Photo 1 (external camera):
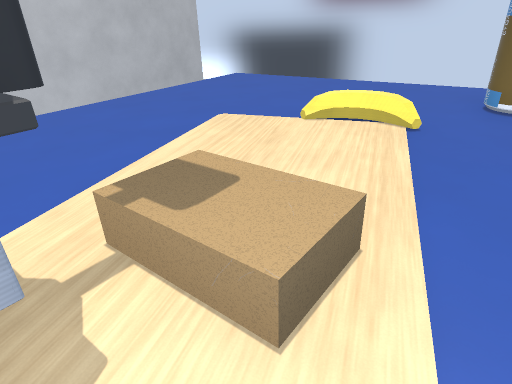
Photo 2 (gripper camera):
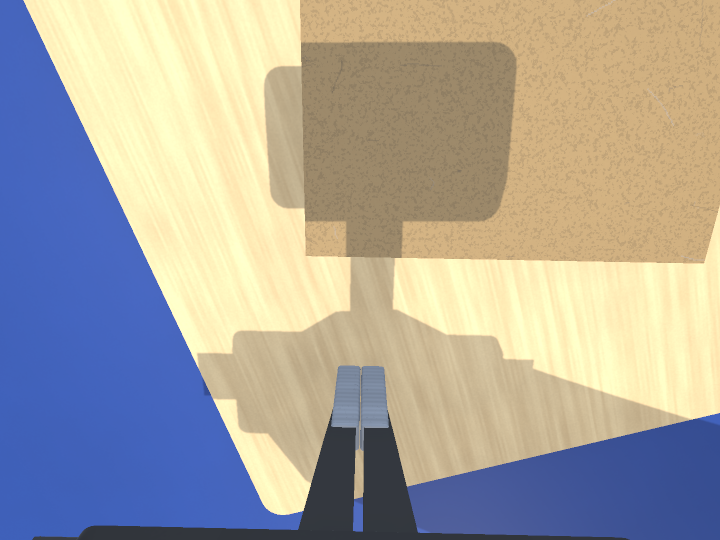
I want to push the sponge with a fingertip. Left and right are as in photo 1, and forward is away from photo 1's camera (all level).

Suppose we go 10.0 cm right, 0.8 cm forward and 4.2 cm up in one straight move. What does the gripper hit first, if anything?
Nothing
